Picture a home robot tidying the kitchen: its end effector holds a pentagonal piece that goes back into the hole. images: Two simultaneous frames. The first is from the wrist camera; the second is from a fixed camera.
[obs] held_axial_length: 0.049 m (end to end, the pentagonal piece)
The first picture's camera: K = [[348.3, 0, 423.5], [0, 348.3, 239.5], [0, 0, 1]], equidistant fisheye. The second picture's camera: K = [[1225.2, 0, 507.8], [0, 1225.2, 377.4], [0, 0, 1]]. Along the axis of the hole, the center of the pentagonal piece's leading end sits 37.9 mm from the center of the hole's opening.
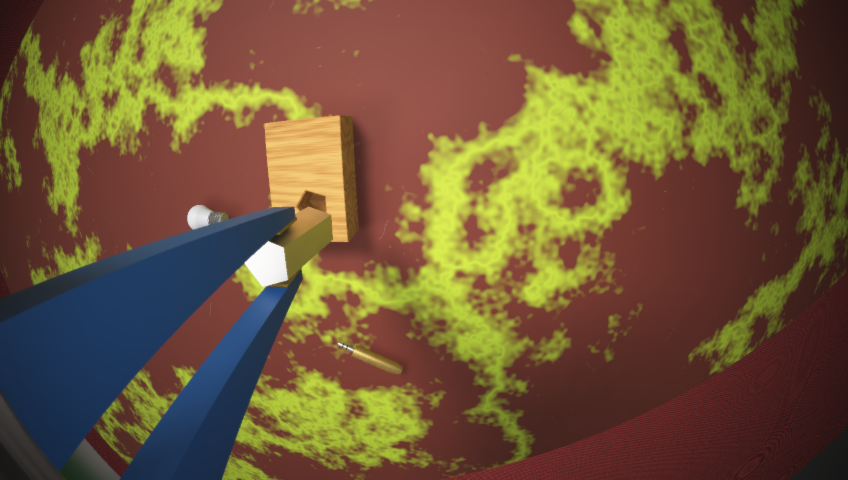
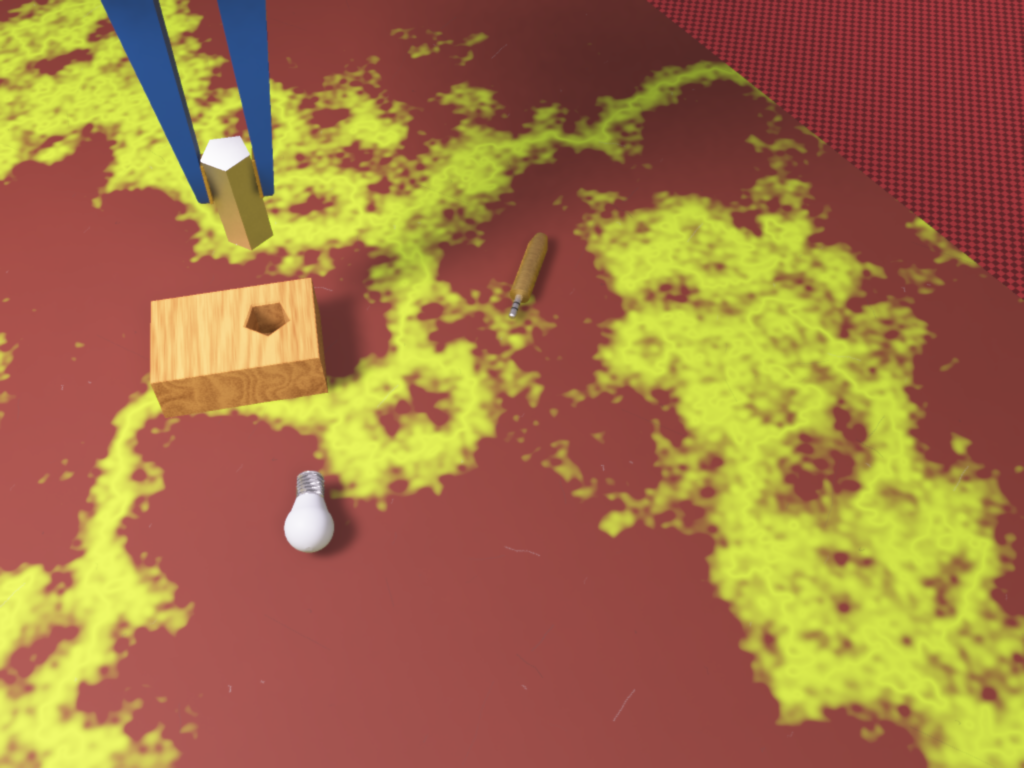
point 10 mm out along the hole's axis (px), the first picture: [306, 211]
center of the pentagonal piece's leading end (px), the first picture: [316, 226]
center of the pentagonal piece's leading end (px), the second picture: [250, 233]
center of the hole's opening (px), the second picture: [267, 317]
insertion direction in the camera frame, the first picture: [0.07, -0.32, 0.94]
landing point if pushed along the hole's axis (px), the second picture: [267, 289]

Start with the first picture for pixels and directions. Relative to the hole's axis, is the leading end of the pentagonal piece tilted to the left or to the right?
right

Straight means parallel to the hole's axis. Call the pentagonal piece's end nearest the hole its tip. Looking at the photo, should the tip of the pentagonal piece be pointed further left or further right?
It should be pointed further left.
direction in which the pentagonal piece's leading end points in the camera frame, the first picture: [0.10, -0.30, 0.95]
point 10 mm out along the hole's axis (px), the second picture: [262, 303]

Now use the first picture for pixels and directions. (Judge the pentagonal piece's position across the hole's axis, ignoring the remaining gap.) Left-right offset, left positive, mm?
-17 mm

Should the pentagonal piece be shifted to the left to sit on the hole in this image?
Yes
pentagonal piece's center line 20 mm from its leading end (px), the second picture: [240, 201]
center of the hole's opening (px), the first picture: [312, 207]
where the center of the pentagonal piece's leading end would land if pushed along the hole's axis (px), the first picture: [339, 208]
